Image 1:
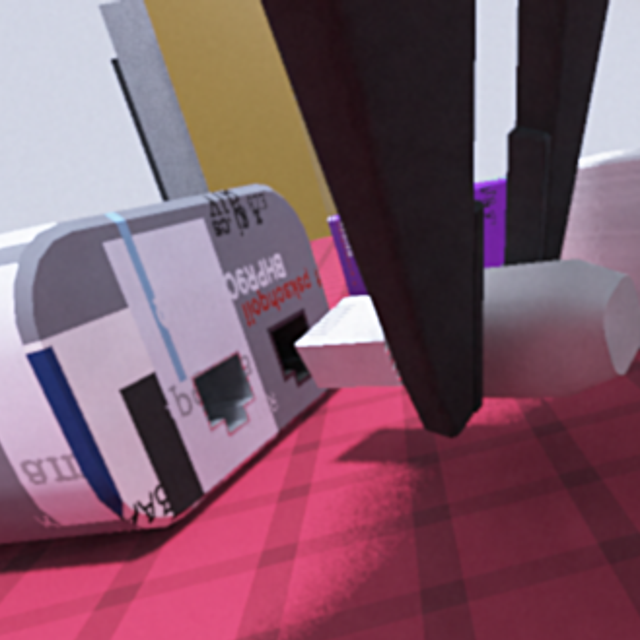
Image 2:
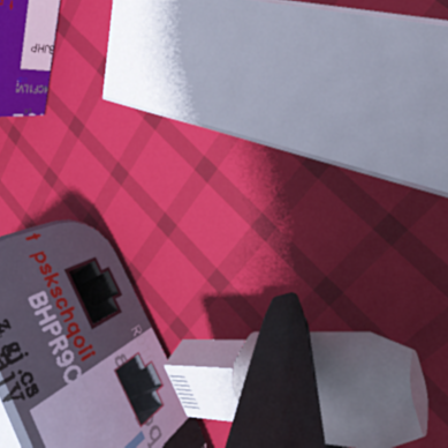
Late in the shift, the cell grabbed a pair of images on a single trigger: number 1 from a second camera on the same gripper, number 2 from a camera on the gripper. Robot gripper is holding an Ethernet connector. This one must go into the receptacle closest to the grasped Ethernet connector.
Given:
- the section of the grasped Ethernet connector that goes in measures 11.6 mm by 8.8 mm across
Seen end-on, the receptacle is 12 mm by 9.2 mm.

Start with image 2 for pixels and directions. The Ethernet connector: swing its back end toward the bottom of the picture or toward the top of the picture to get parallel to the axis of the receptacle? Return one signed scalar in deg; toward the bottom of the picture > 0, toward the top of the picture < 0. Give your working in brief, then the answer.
Tip at [184, 377]
30 mm back along its center line: [339, 386]
If it were straight, that would be at [317, 329]
The difference has a component of 62.7 px toward the bottom of the picture
At about 7.16 px/mm, that's 62.7 / 7.16 = 8.8 mm
Its back end leans asin(8.8 / 30) = 17° that way, so its tip points toward the top of the picture
Final answer: -17

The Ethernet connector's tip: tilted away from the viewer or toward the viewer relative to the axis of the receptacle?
Toward

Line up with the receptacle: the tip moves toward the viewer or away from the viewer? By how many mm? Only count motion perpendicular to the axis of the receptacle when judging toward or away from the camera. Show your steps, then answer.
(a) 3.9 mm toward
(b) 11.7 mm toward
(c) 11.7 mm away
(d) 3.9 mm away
Image 2: tip at [184, 377], receptacle at [139, 388]
Image 1: tip at [330, 342], receptacle at [225, 388]
Let g be the gap along the axis, d the offset away from image 2's camera, and s the offset downward in image 2
s ≈ 0.8 mm
In image 2 it looks 8.2 mm out along the axis: 0.64 g + 0.77 d = 8.2
In image 1 it looks 14.2 mm out along the axis: 0.83 g - 0.02 d - 0.55 s = 14.2
Solving: g = 17.5 mm, d = -3.9 mm
Final answer: d

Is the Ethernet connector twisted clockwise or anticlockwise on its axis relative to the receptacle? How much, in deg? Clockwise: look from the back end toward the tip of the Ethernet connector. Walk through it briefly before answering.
Across its tip, its midline runs from [171, 395] to [195, 359]
Matched to the receptacle, that would run from [169, 390] to [197, 364]
So it's rolled about 15° anticlockwise
Final answer: Anticlockwise, 15°
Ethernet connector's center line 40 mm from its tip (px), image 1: [609, 325]
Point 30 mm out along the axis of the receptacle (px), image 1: [425, 358]
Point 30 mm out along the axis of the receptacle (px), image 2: [245, 349]
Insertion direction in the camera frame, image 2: [-0.75, 0.46, 0.48]
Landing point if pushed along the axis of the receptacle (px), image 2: [125, 397]
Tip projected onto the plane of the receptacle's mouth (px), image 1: [216, 361]

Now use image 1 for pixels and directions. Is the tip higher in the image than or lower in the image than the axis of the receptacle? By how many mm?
Higher, 4.0 mm

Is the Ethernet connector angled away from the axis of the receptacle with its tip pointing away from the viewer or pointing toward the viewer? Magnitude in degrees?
Away, 17°
